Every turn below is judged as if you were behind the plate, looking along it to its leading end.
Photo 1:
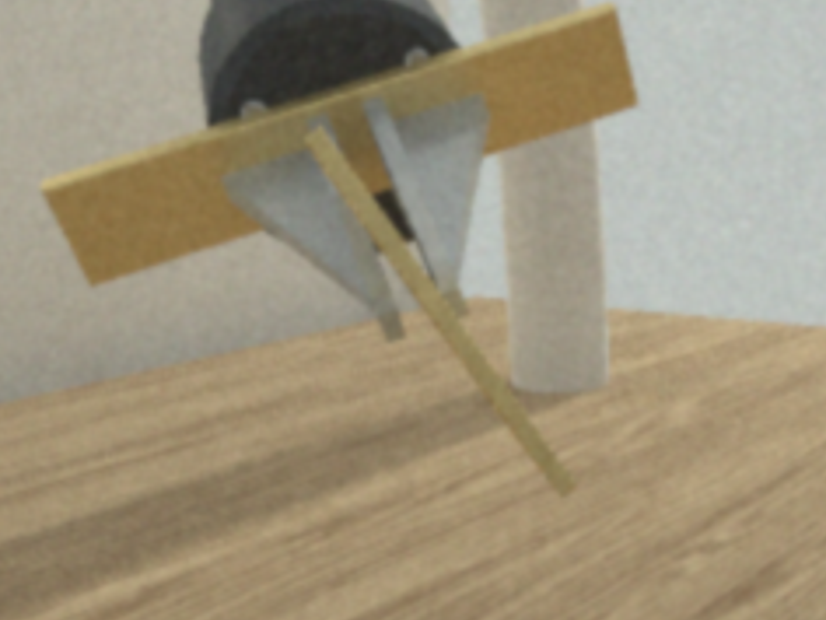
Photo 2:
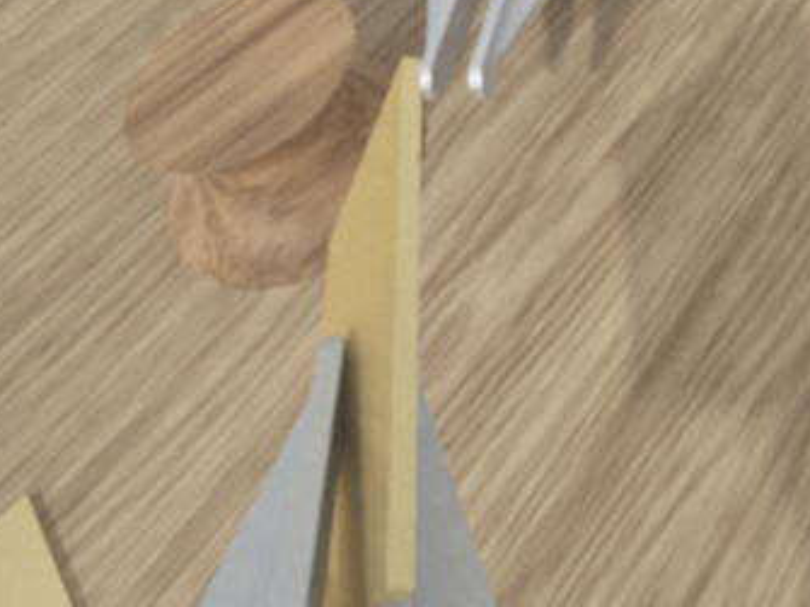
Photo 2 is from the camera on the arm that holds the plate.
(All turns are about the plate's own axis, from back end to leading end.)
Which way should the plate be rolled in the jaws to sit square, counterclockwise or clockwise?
Counterclockwise
